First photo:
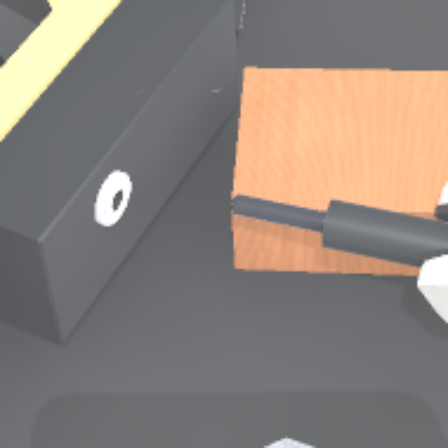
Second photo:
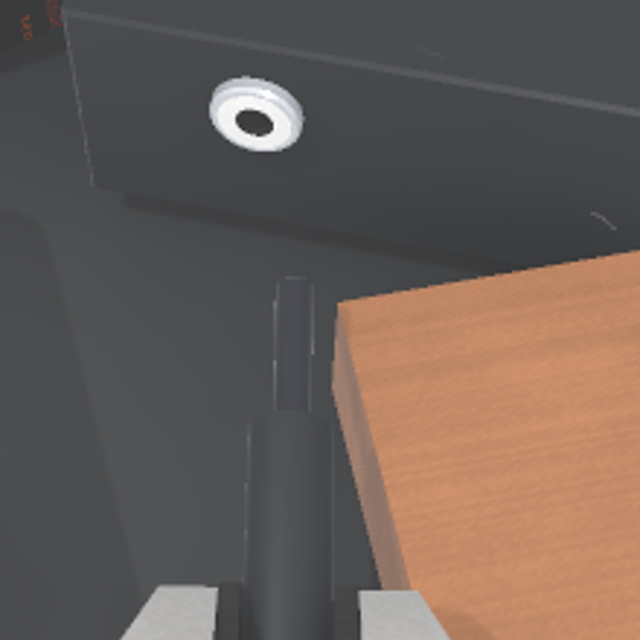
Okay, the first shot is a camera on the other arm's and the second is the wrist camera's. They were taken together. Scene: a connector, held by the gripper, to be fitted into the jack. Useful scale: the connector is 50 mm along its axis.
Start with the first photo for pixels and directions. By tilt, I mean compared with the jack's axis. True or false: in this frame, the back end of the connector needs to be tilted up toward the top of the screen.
False

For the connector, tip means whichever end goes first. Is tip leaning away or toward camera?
toward

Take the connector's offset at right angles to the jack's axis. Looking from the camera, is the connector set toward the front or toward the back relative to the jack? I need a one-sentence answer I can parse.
It is set toward the back.

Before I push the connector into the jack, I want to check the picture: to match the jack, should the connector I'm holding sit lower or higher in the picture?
lower

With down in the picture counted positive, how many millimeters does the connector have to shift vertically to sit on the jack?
7 mm

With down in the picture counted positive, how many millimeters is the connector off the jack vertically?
-7 mm
